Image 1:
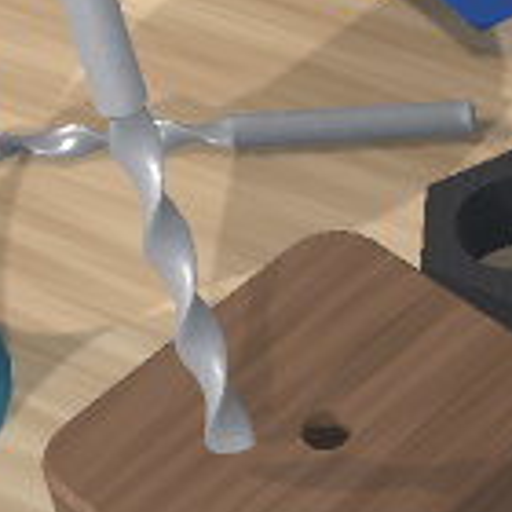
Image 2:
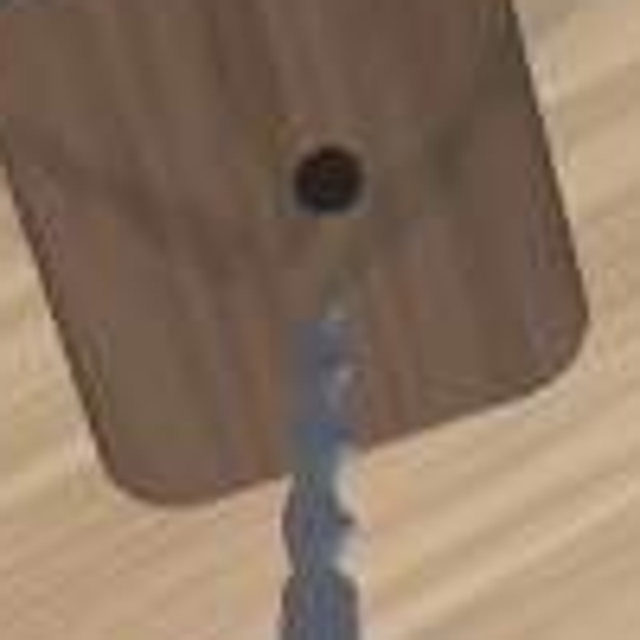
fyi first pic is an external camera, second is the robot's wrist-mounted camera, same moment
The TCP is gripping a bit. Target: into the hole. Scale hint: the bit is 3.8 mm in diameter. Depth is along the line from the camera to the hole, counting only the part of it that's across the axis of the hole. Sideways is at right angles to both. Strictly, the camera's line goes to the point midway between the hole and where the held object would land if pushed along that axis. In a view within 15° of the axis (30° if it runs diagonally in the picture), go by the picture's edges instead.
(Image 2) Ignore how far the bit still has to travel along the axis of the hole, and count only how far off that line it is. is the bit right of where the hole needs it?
no
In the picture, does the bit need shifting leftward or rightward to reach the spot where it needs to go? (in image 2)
It needs shifting rightward.
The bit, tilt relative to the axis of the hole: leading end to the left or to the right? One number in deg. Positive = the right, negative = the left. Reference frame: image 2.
10
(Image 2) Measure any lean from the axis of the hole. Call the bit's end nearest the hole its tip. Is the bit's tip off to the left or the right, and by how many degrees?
The right, 10°
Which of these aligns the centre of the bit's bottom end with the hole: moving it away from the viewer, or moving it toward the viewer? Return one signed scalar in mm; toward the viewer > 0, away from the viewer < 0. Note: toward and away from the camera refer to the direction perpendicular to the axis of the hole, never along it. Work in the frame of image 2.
6.5
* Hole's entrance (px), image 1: (326, 429)
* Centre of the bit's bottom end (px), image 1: (232, 445)
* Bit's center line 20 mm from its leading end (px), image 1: (168, 247)
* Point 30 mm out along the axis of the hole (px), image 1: (277, 168)
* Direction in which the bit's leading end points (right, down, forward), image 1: [0.15, 0.82, 0.55]
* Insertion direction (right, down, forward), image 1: [0.04, 0.73, 0.68]
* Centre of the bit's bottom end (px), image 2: (319, 321)
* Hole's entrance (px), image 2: (328, 181)
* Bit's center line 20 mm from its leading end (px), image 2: (319, 475)
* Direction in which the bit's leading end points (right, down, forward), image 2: [0.00, -0.40, 0.92]
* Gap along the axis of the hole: 2.6 mm
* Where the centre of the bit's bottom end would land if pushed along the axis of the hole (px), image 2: (311, 304)
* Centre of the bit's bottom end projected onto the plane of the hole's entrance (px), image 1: (236, 465)
